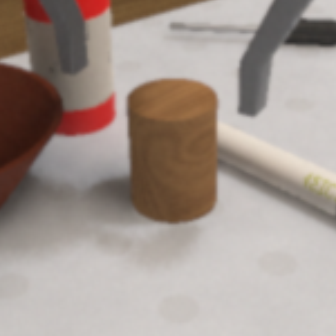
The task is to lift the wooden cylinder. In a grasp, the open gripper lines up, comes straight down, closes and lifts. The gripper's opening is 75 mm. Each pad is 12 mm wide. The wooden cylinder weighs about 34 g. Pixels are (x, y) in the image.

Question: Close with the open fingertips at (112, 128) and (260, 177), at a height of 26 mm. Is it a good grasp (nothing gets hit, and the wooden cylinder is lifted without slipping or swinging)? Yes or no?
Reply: Yes
